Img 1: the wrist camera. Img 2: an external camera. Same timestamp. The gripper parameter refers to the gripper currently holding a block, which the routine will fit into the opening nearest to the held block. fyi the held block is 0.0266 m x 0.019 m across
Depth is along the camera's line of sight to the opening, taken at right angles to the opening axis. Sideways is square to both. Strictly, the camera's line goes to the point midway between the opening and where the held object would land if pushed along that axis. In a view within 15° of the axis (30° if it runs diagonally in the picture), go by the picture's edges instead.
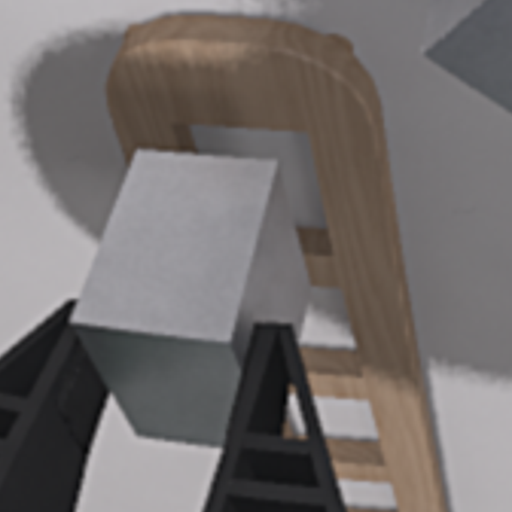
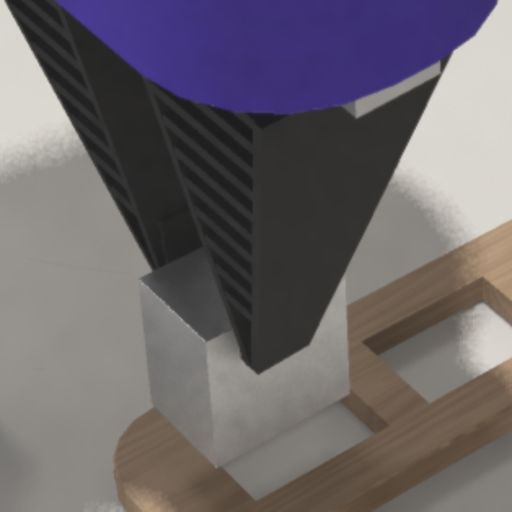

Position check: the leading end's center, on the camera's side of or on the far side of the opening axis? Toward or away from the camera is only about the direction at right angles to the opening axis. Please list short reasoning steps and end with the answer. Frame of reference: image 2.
Image 2: leading end at (251, 398), opening at (289, 429)
Image 1: leading end at (227, 222), opening at (255, 193)
Let g be the gap along the axis, d the offset away from image 2's camera, and s the offset to the right in image 2
s ≈ -6.1 mm
In image 2 it looks 5.5 mm out along the axis: 0.71 g + 0.71 d + 0.01 s = 5.5
In image 1 it looks -2.6 mm across the axis (right is positive): 0.98 d - 0.2 s = -2.6
Solving: g = 11.7 mm, d = -3.9 mm
Answer: Camera's side

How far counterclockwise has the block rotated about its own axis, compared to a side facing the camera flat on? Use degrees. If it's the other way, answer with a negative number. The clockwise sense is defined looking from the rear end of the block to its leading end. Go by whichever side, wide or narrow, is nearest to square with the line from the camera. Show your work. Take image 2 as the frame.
Across its leading end, its midline runs from (183, 435) to (316, 363)
Square to the camera, that would run from (170, 406) to (331, 391)
So it's rolled about 32° counterclockwise
Answer: 32

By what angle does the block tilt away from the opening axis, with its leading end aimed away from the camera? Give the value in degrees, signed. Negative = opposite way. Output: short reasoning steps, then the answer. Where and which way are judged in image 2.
If it were straight, the block would be seen about 46° from end-on
It's seen about 46° from end-on
Its rear end leans 46 - 46 = 0°
Answer: 0
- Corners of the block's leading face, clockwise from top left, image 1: (137, 149), (278, 160), (311, 286), (184, 275)
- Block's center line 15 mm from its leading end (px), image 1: (201, 311)
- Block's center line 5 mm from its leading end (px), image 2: (249, 377)
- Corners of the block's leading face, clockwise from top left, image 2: (151, 403), (283, 333), (349, 394), (216, 468)
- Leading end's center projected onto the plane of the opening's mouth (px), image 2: (254, 449)
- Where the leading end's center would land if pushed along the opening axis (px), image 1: (246, 160)

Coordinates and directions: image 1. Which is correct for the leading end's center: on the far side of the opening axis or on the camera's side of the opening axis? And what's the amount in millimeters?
6.8 mm to the camera's side

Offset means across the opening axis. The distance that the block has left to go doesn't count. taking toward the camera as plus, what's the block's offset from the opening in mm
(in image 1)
+6.8 mm
